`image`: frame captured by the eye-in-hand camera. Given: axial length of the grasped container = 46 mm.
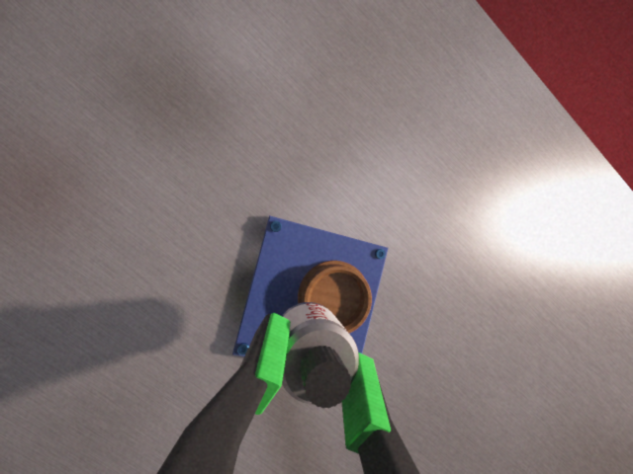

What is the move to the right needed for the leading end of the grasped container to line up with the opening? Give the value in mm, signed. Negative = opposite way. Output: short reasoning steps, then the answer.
Leading end at [306, 332], opening at [338, 301]
Gap along the axis ≈ 23.4 mm
Pushed straight in, it lands at [300, 317]
Its miss has a component of 38.1 px to the left
Scale that way ≈ 1.69 px/mm
Offset = 38.1 / 1.69 = 22.5 mm
Answer: +22.5
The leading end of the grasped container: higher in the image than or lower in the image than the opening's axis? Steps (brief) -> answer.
Leading end at [306, 332], opening at [338, 301]
Gap along the axis ≈ 23.4 mm
Pushed straight in, it lands at [300, 317]
Its miss has a component of 13.7 px toward the bottom of the picture
Scale that way ≈ 1.72 px/mm
Offset = 13.7 / 1.72 = 8.0 mm
Answer: lower
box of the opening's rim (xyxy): [311, 273, 365, 329]
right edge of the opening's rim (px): [365, 299]
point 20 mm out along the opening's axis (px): [349, 311]
